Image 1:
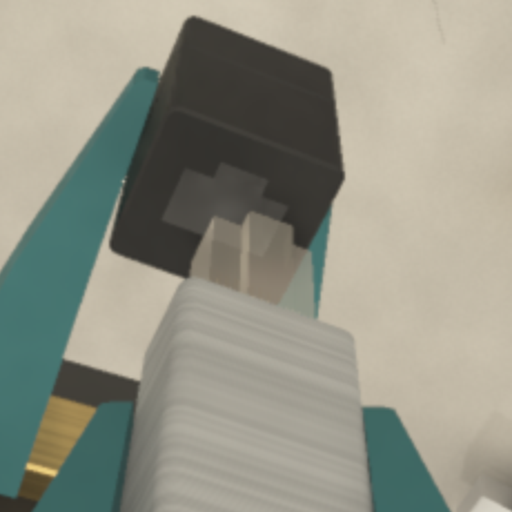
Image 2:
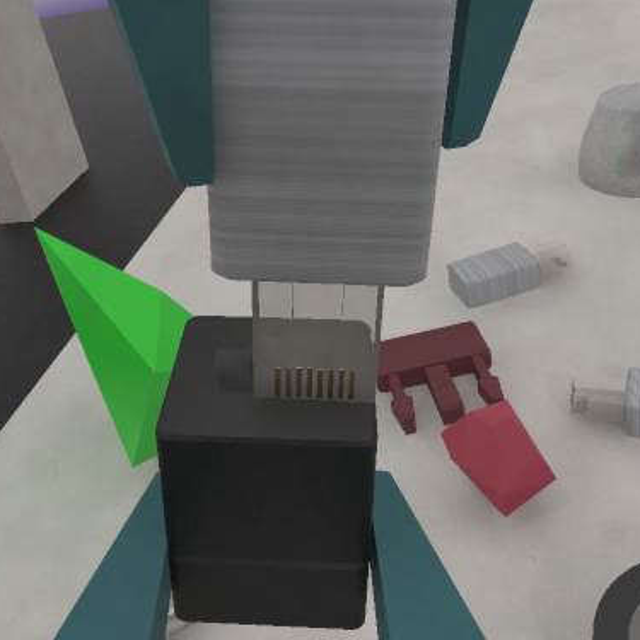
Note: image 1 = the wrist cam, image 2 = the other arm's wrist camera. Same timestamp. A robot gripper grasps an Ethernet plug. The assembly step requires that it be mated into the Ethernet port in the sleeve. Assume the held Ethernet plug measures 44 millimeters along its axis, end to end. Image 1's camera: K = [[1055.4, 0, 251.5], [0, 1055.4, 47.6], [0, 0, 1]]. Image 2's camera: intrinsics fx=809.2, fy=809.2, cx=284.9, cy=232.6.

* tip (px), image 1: (251, 255)
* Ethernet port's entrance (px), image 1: (224, 213)
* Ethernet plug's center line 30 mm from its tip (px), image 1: (245, 465)
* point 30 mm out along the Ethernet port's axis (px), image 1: (209, 405)
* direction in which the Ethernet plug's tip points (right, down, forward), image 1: [0.02, -0.42, 0.91]
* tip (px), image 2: (315, 379)
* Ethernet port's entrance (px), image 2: (272, 371)
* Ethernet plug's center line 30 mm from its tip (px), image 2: (324, 89)
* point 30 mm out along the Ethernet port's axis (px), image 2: (268, 92)
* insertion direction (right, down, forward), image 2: [0.00, 0.88, 0.48]
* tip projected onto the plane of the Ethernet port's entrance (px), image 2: (314, 391)
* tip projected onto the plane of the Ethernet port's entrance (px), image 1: (251, 247)
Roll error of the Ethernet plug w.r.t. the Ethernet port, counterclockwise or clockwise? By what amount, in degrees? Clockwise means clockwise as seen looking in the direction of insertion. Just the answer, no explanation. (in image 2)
0°
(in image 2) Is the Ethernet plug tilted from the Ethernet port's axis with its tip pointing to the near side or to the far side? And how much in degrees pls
far side, 1°
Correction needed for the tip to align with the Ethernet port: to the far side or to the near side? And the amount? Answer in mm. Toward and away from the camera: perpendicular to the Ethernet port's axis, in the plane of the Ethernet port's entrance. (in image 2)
far side, 3.1 mm
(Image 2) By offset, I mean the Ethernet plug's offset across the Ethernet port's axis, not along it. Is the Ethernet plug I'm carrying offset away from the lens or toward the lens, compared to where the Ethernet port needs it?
It's offset toward the lens.
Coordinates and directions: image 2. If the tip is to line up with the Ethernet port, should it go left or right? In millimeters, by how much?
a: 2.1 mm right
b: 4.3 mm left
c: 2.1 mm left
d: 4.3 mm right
b
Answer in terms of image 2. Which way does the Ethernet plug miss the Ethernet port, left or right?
right
